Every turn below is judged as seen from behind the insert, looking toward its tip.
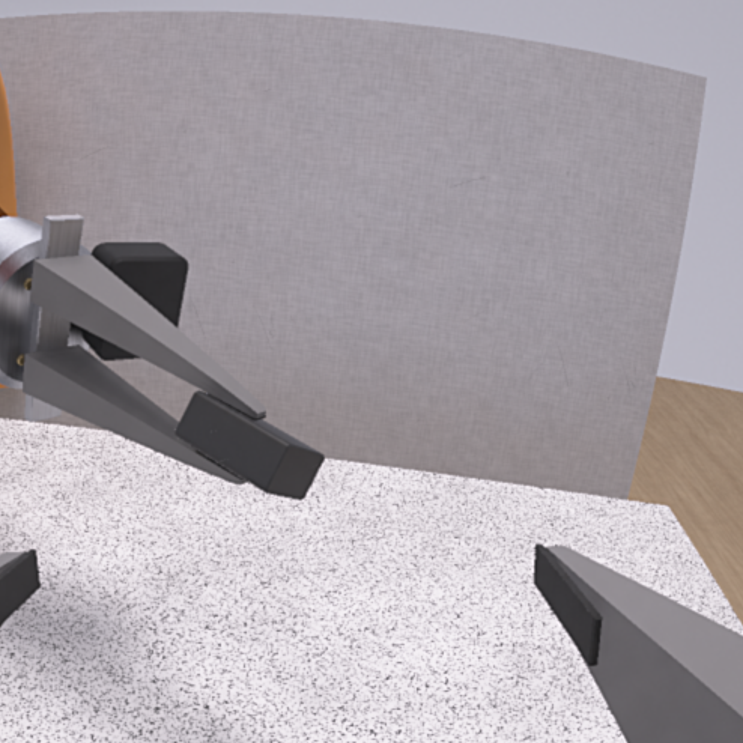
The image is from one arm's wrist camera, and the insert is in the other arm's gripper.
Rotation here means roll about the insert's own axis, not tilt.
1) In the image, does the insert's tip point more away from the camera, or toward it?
toward

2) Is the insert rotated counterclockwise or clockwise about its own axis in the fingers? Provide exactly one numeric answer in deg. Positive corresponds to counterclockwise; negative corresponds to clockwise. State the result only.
24.6

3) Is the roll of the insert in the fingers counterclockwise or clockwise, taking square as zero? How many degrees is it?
counterclockwise, 24.6 degrees
